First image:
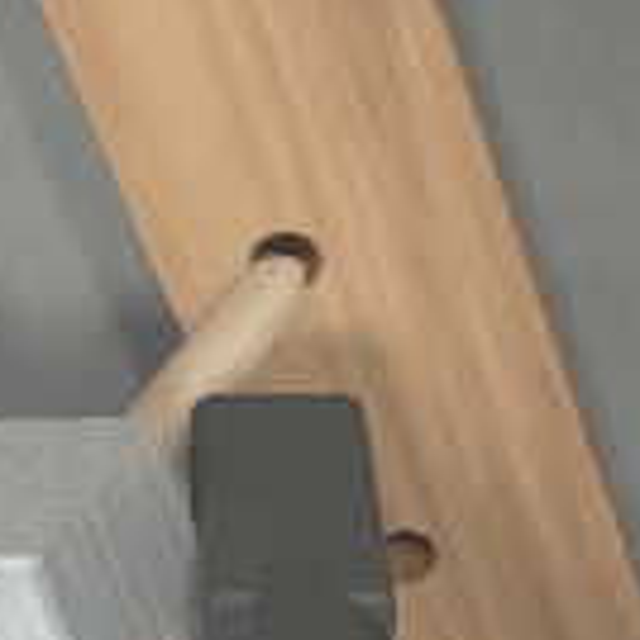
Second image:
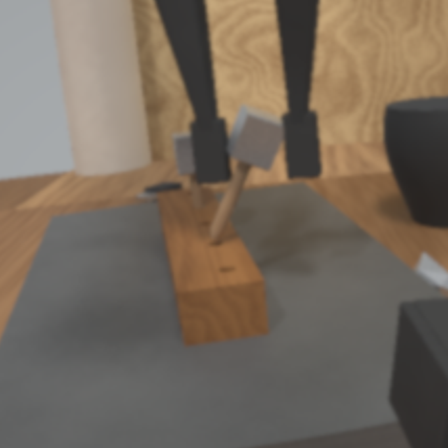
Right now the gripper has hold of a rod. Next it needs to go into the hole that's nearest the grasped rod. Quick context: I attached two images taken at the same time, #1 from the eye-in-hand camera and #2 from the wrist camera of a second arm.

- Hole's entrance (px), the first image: (285, 262)
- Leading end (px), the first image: (287, 271)
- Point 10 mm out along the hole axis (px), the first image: (296, 342)
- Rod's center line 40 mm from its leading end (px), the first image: (12, 612)
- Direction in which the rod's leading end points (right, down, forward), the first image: [0.47, -0.50, 0.73]
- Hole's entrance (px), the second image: (215, 243)
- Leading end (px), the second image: (214, 238)
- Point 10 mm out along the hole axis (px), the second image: (212, 214)
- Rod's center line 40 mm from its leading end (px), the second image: (259, 127)
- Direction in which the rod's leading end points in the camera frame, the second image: [-0.33, 0.86, 0.38]
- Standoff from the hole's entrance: 2.3 mm
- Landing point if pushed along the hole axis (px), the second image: (215, 244)
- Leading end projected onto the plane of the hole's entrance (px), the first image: (285, 253)

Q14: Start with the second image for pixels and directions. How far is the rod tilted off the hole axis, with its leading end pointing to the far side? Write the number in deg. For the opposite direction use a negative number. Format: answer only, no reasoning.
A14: 6

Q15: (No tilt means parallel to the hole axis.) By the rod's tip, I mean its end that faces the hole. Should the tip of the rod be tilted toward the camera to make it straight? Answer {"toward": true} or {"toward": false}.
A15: {"toward": true}

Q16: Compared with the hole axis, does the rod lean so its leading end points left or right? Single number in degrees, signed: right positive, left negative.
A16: -27

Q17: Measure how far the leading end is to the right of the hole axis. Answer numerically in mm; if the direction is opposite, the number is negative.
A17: -0.2
